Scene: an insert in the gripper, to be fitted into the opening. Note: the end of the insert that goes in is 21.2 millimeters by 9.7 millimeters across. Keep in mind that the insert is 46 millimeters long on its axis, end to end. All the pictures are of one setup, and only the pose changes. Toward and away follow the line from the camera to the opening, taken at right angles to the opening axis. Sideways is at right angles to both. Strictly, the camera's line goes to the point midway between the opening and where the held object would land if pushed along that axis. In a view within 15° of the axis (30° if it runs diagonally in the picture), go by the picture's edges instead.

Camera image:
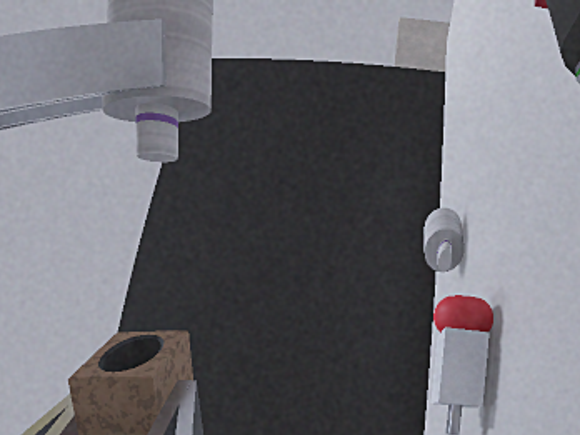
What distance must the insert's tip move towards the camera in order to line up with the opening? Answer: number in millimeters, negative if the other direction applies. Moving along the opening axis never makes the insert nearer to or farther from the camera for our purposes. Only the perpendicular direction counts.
+30
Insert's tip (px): (157, 157)

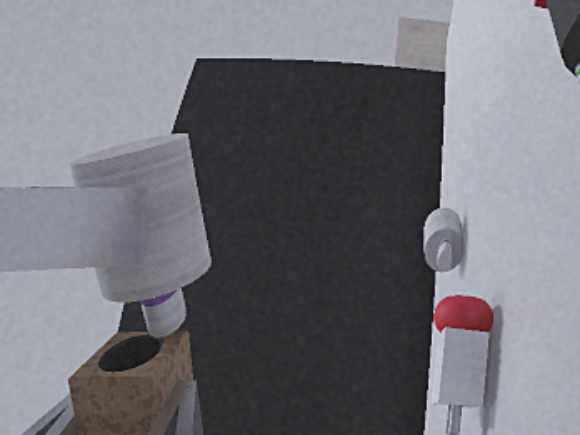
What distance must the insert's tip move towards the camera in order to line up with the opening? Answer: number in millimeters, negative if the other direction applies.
+16
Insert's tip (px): (167, 321)

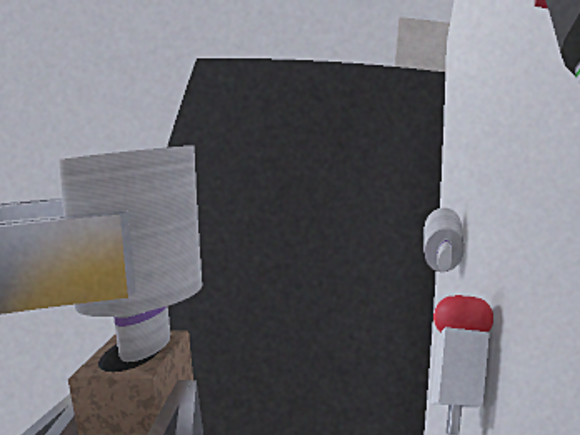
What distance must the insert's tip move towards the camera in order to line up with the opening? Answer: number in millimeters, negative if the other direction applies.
+2
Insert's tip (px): (146, 347)

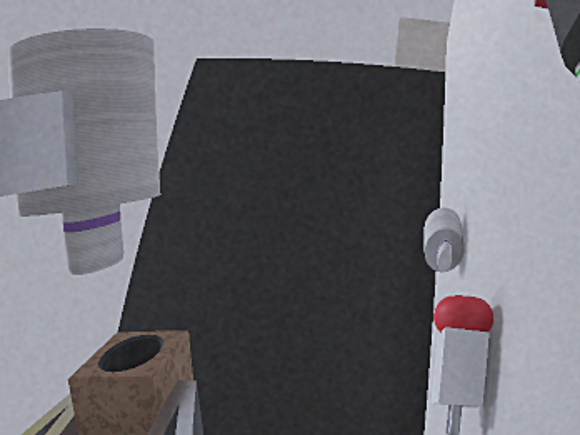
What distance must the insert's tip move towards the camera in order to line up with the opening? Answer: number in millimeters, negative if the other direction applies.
-9
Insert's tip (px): (97, 264)

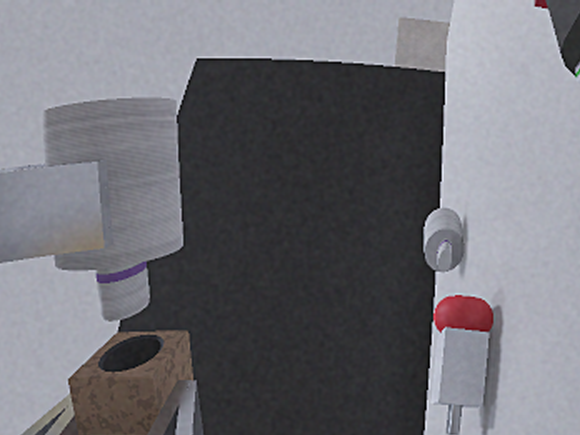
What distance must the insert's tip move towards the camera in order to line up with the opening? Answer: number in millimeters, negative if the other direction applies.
0
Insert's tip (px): (126, 308)

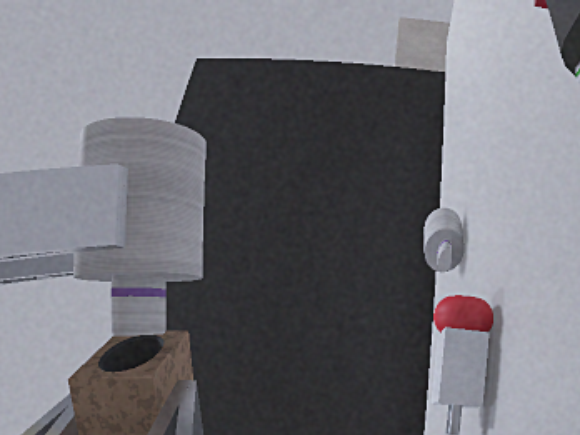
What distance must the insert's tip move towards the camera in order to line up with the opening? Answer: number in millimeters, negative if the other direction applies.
-1
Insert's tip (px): (139, 334)

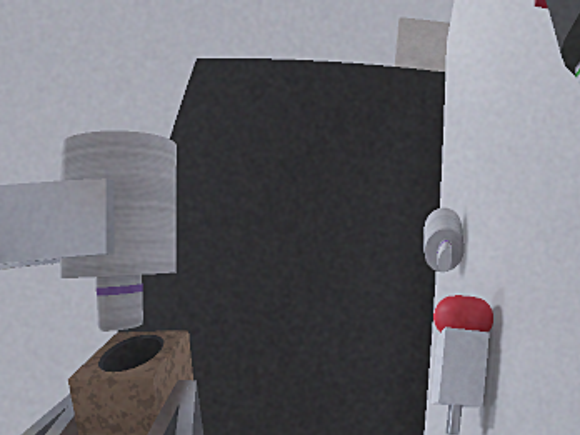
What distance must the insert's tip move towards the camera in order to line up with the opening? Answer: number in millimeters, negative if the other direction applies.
+13
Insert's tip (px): (121, 326)

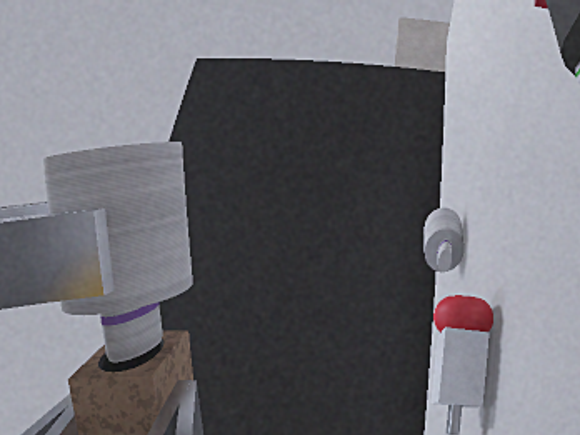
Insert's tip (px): (136, 347)
